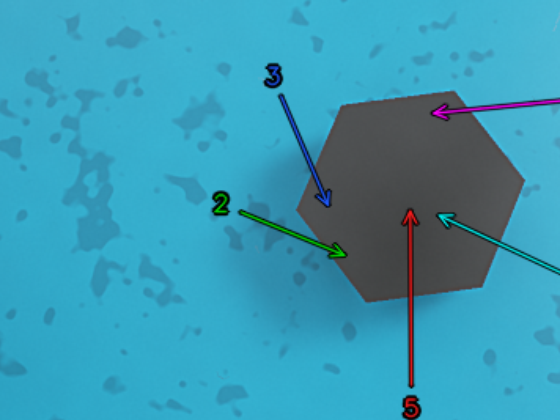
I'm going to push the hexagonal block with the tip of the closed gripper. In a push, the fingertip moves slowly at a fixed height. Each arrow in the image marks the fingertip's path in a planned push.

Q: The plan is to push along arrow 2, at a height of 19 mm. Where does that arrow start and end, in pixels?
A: From (240, 212) to (344, 255)

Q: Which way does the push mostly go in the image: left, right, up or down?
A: right

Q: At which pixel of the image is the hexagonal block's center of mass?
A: (410, 200)

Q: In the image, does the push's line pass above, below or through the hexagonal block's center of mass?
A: Below it

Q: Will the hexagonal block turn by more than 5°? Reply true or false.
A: true
